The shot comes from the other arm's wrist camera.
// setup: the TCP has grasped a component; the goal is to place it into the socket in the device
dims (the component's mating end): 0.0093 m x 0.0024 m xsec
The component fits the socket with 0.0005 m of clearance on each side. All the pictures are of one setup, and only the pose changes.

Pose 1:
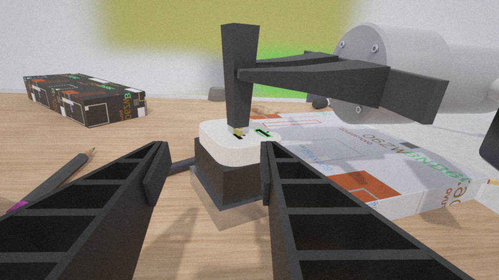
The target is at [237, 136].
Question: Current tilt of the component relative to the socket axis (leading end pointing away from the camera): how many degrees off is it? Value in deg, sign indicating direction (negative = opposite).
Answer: -3
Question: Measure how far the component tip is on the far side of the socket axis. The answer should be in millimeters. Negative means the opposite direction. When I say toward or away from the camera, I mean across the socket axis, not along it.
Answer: 2.8

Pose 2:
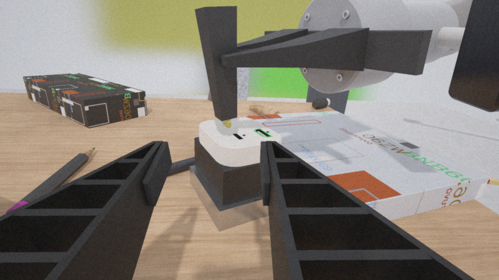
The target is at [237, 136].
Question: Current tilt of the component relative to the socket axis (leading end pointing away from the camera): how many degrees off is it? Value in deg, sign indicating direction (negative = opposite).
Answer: 2
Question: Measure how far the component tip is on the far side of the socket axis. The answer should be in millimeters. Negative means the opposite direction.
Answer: -2.7

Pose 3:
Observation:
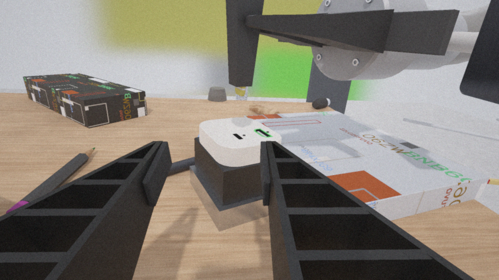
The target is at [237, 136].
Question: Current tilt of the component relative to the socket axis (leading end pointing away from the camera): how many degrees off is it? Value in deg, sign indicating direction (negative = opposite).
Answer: 0
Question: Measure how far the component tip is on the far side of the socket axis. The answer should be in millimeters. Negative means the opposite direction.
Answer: 0.0

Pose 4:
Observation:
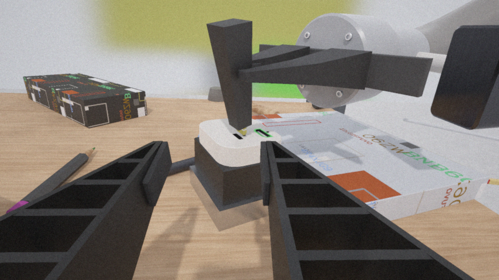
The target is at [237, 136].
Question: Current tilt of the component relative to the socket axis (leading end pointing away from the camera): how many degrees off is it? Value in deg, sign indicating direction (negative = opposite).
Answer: 12
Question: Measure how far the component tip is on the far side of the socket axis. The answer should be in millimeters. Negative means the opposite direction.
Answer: 0.7

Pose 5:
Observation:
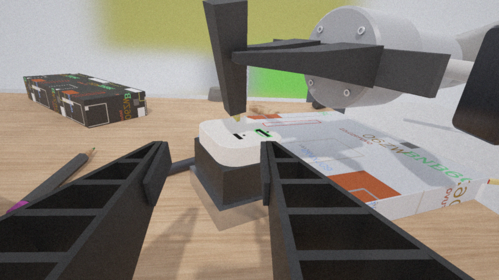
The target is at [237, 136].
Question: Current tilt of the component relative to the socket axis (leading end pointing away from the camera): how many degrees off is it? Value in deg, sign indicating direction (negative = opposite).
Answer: 14
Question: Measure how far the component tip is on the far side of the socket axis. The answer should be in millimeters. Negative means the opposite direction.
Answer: -0.3

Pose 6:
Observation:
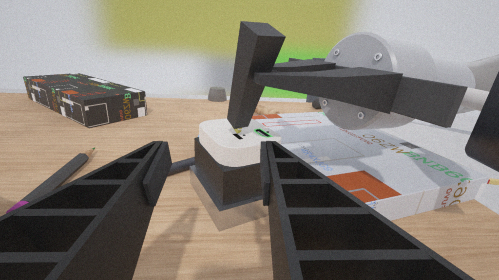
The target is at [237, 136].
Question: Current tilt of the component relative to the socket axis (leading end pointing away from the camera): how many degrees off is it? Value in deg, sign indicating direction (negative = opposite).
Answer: 19
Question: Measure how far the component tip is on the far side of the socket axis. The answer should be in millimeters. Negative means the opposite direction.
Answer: 3.9

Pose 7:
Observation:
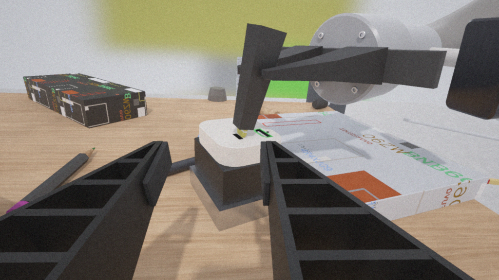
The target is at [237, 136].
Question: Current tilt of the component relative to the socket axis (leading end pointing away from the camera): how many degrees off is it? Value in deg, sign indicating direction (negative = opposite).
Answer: 0
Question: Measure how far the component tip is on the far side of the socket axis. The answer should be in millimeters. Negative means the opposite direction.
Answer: 0.9

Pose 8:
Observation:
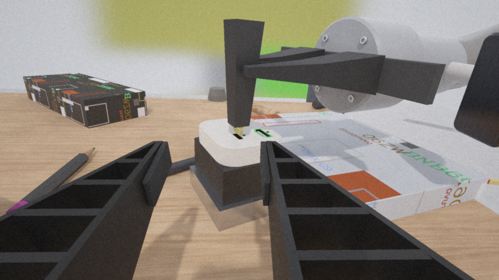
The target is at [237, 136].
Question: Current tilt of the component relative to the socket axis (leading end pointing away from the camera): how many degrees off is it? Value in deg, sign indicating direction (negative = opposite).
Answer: 0
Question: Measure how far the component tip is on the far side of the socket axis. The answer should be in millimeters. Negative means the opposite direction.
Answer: -0.4
